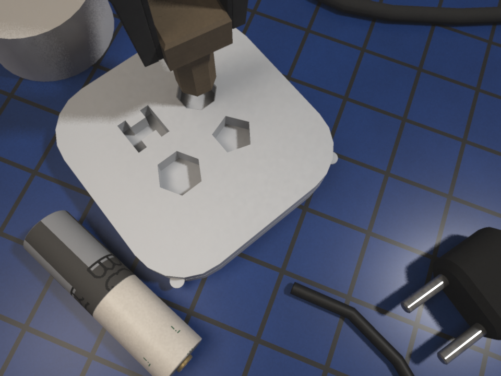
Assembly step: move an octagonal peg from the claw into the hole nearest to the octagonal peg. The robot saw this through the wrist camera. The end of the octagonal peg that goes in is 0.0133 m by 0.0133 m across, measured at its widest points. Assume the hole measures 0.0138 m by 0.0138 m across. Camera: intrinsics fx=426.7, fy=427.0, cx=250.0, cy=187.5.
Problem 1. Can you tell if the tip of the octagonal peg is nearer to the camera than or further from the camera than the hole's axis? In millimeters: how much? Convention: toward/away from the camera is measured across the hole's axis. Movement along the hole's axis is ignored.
Further, 1 mm
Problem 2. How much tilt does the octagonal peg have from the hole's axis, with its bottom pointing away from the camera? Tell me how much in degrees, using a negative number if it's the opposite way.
1
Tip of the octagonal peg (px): [196, 78]
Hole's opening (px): [196, 91]
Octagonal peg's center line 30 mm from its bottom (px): [185, 23]
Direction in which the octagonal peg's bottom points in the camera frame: [-0.02, 0.28, 0.96]
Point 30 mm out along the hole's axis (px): [187, 42]
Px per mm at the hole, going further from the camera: 2.4
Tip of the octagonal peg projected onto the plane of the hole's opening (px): [198, 90]
